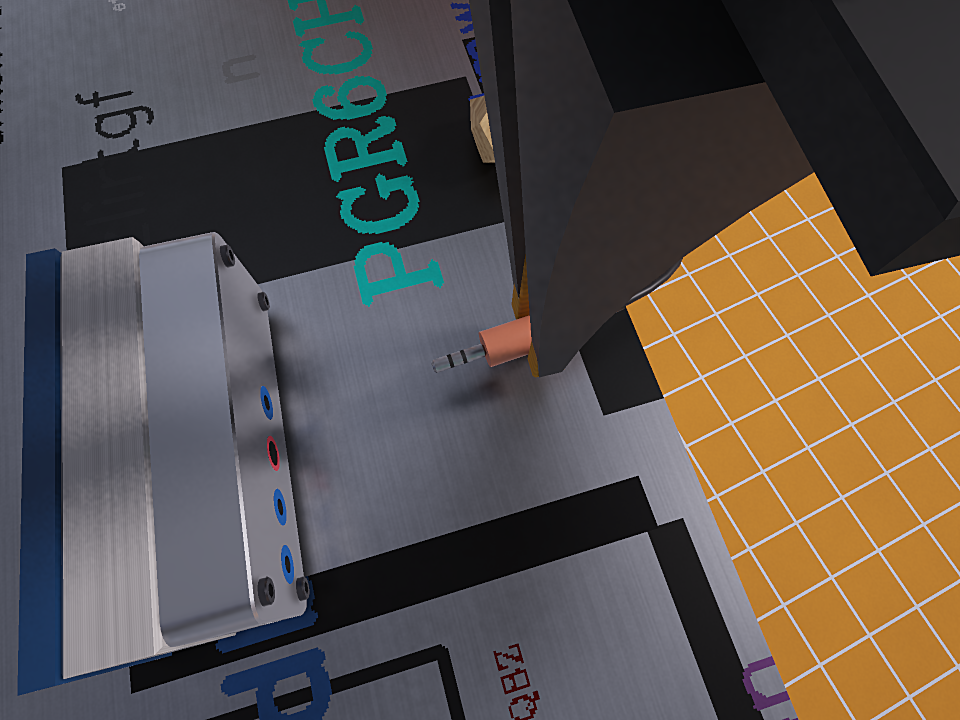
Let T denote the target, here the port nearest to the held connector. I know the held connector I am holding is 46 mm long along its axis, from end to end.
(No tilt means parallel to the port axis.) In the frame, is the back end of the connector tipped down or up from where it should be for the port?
up
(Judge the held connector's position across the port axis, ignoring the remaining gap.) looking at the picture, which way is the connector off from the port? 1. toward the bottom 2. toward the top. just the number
1
